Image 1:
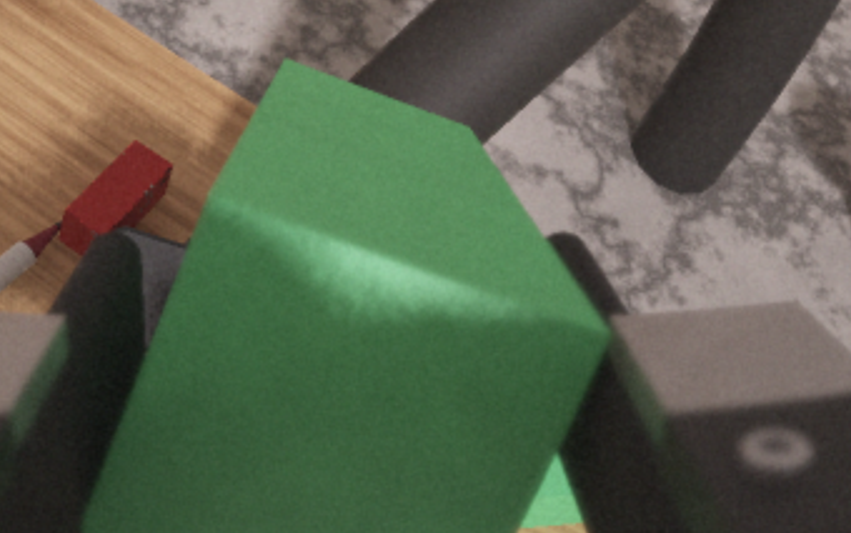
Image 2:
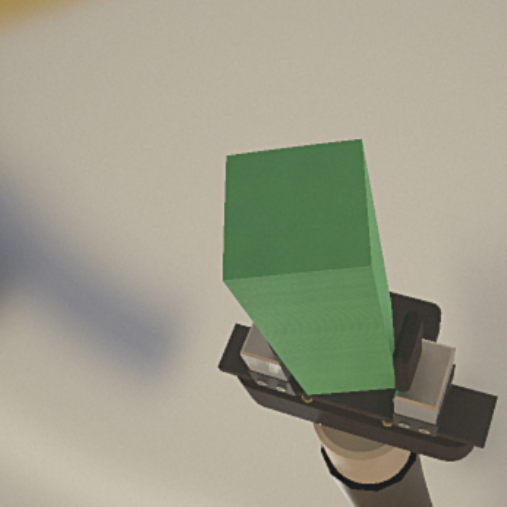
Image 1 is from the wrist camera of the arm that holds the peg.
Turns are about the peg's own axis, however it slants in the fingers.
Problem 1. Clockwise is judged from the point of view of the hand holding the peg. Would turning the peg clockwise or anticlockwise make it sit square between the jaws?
Anticlockwise

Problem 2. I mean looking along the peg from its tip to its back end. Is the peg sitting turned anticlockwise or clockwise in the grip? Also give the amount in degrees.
Anticlockwise, 21°

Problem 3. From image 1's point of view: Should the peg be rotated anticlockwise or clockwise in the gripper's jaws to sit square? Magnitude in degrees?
Anticlockwise, 21°

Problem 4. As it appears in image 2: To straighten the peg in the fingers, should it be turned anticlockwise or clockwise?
Clockwise
